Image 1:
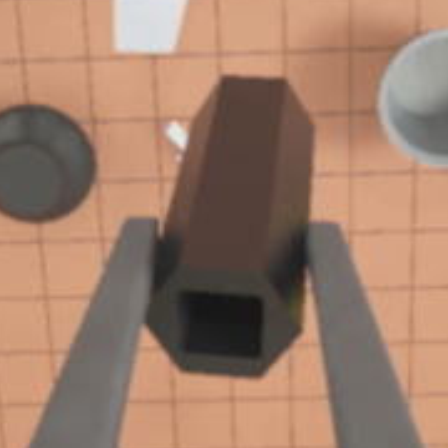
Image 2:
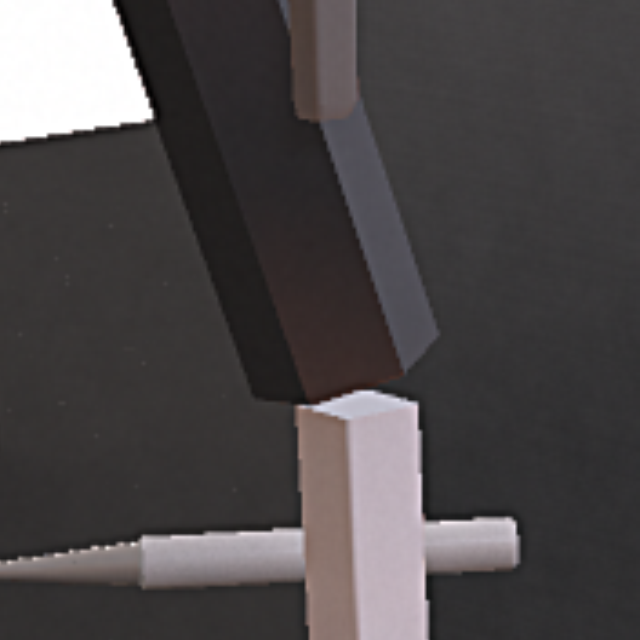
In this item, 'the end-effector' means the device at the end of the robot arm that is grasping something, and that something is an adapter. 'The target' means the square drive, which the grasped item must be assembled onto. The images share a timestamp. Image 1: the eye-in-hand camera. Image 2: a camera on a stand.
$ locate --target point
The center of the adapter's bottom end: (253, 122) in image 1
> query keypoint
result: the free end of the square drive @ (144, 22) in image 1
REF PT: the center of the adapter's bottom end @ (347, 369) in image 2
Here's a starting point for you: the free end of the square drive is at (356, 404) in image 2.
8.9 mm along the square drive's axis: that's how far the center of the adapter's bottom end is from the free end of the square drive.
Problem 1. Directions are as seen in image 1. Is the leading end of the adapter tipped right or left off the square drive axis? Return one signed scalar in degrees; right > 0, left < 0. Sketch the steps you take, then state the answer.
Leading end at (253, 122)
30 mm back along its center line: (233, 242)
If it were straight, that would be at (258, 190)
The difference has a component of 24.2 px left
At about 7.84 px/mm, that's 24.2 / 7.84 = 3.1 mm
Its tail end leans asin(3.1 / 30) = 6° that way, so its leading end points right
So: 6
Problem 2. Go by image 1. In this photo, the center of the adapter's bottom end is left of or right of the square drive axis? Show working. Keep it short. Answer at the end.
Leading end at (253, 122), square drive at (144, 22)
Gap along the axis ≈ 8.9 mm
Pushed straight on, it lands at (252, 106)
Its miss has a component of 107.3 px right
Scale that way ≈ 6.17 px/mm
Offset = 107.3 / 6.17 = 17.4 mm
So: Right
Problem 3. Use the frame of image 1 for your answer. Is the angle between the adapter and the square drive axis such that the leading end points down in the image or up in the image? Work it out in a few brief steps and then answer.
Leading end at (253, 122)
30 mm back along its center line: (233, 242)
If it were straight, that would be at (258, 190)
The difference has a component of 55.8 px down in the image
At about 7.29 px/mm, that's 55.8 / 7.29 = 7.7 mm
Its tail end leans asin(7.7 / 30) = 15° that way, so its leading end points up in the image
So: Up
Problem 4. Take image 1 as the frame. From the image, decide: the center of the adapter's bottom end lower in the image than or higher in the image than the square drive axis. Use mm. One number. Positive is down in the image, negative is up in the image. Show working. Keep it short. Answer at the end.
Leading end at (253, 122), square drive at (144, 22)
Gap along the axis ≈ 8.9 mm
Pushed straight on, it lands at (252, 106)
Its miss has a component of 83.5 px down in the image
Scale that way ≈ 6.02 px/mm
Offset = 83.5 / 6.02 = 13.9 mm
So: 13.9
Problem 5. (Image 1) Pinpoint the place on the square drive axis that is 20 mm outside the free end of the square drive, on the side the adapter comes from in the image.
(132, 49)
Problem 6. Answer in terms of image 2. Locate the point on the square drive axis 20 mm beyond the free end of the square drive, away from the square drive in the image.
(347, 216)
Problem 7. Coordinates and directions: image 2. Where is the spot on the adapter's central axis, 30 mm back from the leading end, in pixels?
(248, 81)
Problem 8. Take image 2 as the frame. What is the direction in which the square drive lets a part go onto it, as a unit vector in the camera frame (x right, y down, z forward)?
[0.00, 0.94, 0.34]
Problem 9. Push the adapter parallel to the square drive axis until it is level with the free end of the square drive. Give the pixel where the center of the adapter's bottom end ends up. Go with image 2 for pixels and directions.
(352, 457)
